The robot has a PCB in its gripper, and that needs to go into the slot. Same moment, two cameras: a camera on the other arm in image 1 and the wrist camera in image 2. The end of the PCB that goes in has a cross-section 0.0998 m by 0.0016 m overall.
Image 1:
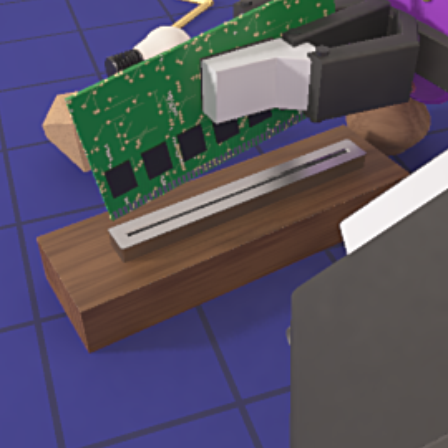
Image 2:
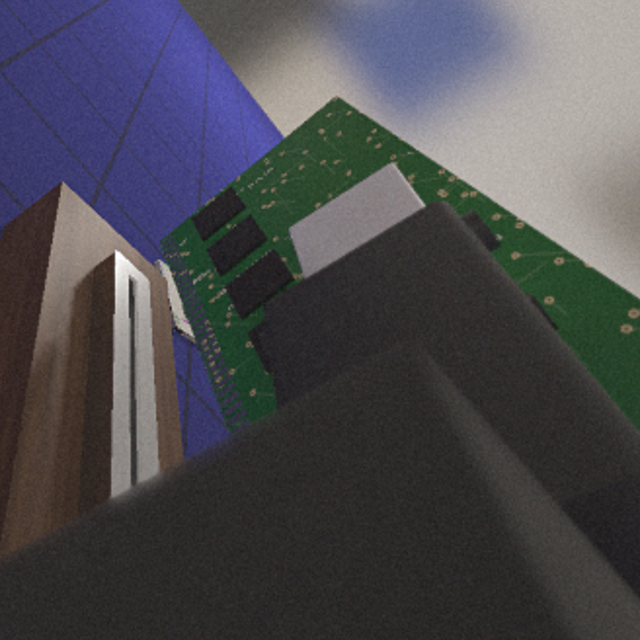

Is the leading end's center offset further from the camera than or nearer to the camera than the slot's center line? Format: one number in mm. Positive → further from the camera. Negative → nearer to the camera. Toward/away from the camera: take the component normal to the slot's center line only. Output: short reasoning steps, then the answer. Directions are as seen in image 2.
Image 2: leading end at (215, 392), slot at (136, 469)
Image 1: leading end at (230, 157), slot at (244, 189)
Let g be the gap along the axis, d the offset away from image 2's camera, and s the offset downward in image 2
s ≈ -4.3 mm
In image 2 it looks 17.1 mm out along the axis: 0.85 g + 0.52 d + 0.01 s = 17.1
In image 1 it looks -5.3 mm across the axis (right is positive): -0.97 d + 0.24 s = -5.3
Solving: g = 17.5 mm, d = 4.4 mm
So: 4.4
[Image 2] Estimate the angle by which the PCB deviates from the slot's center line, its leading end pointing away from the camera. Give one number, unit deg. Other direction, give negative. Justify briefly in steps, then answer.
If it were straight, the PCB would be seen about 67° from end-on
It's seen about 74° from end-on
Its back end leans 74 - 67 = 7° further from the camera, so its leading end points nearer to the camera
So: -7
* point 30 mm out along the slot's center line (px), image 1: (245, 124)
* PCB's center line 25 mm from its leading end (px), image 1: (220, 103)
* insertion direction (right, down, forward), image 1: [0.02, 0.76, 0.65]
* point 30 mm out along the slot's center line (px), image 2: (285, 386)
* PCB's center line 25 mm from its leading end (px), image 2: (335, 302)
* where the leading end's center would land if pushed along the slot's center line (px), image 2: (136, 438)
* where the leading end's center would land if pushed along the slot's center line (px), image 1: (231, 194)
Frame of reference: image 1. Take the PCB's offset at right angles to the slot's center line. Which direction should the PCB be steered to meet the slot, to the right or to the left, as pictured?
It should be steered to the right.
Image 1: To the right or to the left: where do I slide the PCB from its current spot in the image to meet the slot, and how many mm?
To the right, 5.3 mm
